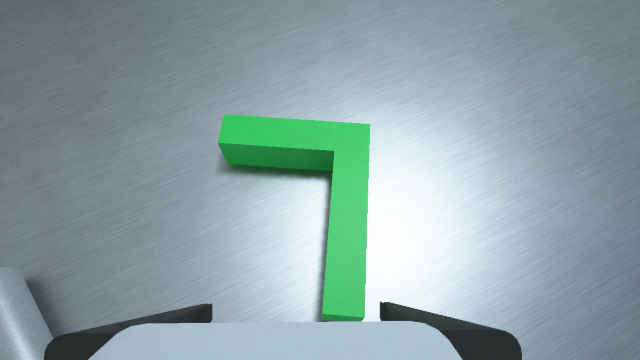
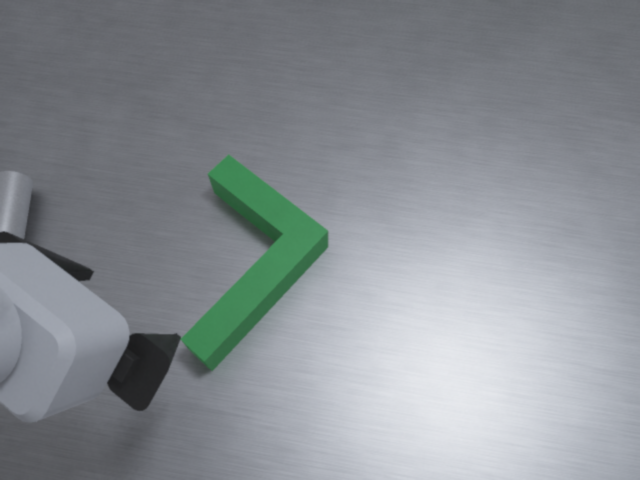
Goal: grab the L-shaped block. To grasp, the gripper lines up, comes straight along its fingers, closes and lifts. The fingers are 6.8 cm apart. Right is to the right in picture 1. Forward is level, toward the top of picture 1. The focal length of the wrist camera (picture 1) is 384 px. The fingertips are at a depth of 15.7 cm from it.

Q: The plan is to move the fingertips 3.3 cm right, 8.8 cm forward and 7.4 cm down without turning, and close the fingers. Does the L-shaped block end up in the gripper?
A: Yes.

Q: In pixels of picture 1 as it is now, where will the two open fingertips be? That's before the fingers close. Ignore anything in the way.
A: (305, 189) and (405, 188)

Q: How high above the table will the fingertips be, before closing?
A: 3.0 cm

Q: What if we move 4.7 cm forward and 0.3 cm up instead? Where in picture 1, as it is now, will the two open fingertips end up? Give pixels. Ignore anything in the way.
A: (223, 202) and (373, 200)

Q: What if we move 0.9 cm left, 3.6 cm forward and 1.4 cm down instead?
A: (210, 235) and (351, 234)

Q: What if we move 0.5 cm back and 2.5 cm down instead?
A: (225, 329) and (372, 328)
